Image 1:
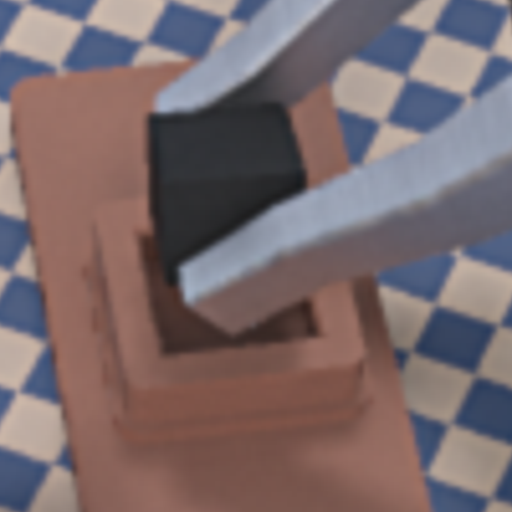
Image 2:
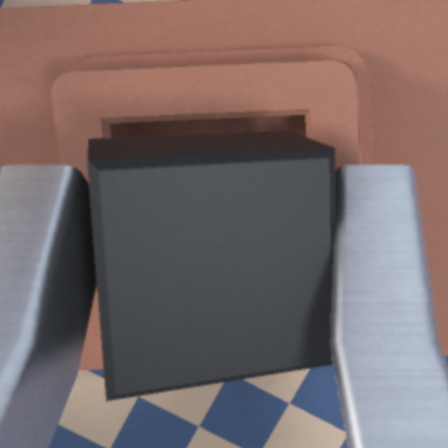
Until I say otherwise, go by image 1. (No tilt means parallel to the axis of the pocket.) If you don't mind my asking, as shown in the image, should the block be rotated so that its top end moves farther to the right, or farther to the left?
Its top end should move 4° farther to the right.

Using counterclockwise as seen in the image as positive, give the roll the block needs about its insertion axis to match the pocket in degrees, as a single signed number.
3

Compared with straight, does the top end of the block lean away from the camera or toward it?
away

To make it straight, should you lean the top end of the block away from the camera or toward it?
toward

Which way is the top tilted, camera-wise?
Away from the camera.
